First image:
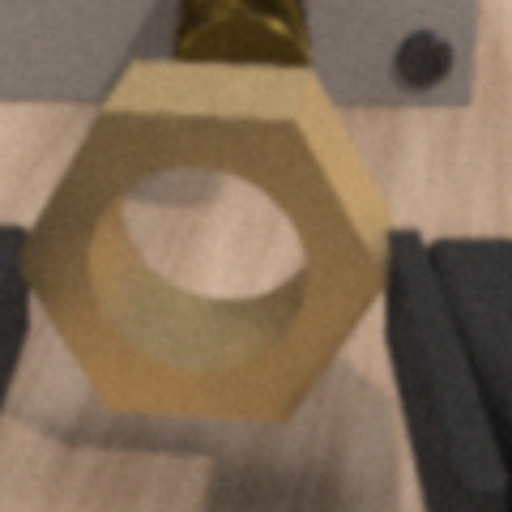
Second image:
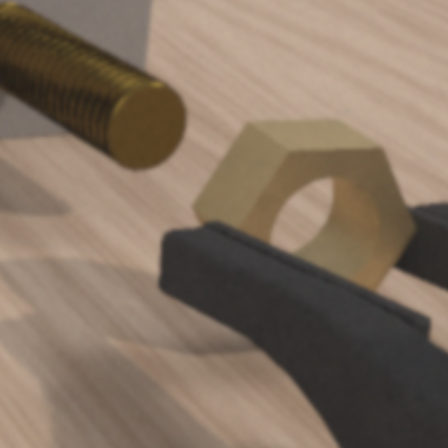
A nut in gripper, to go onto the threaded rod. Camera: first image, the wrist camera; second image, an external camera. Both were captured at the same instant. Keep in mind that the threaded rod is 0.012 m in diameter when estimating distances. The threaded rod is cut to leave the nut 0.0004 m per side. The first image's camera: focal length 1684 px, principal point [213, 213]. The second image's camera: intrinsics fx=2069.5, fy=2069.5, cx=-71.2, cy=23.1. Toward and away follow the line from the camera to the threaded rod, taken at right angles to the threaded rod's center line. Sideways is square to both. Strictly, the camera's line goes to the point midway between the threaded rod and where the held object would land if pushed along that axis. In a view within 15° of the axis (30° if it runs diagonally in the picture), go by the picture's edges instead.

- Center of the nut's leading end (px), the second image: [281, 201]
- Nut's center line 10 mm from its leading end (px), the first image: [197, 270]
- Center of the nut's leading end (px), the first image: [221, 207]
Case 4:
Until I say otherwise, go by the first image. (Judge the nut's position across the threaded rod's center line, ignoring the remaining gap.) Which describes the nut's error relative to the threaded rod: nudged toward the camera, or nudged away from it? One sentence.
It's nudged toward the camera.
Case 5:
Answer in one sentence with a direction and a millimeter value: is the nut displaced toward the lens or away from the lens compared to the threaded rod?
It is displaced 1 mm toward the lens.
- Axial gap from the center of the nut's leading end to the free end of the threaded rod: 30 mm
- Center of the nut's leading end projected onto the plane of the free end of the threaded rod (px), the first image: [225, 70]
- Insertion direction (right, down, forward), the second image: [-0.43, -0.26, 0.87]
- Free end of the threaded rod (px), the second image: [149, 127]
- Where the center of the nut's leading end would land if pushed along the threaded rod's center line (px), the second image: [141, 119]
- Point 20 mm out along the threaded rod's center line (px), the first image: [242, 170]
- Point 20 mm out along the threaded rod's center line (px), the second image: [239, 180]
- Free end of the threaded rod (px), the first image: [241, 84]
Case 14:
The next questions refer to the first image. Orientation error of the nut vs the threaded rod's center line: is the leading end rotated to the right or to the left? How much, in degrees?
Right, 7°
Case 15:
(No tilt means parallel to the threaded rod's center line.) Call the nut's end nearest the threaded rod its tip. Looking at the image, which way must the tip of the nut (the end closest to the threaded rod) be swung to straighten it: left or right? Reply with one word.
left
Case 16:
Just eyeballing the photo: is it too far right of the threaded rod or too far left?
It's too far left.
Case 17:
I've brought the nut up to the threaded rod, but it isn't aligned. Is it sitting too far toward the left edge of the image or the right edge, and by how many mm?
The left edge, 1 mm
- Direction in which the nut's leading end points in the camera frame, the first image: [0.15, -0.37, 0.92]
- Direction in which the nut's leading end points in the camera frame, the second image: [-0.31, -0.27, 0.91]
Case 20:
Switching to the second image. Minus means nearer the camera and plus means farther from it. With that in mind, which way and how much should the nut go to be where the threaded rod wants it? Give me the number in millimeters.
+2 mm
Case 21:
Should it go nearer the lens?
No
